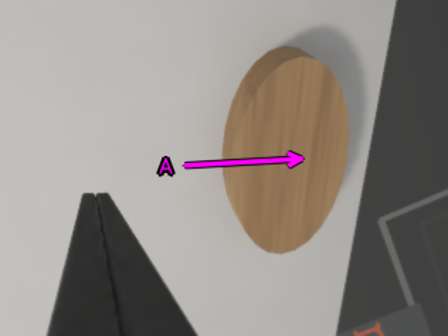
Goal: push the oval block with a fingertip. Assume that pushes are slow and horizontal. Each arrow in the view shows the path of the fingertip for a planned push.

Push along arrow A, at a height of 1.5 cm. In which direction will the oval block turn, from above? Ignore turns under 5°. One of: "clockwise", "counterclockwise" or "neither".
neither
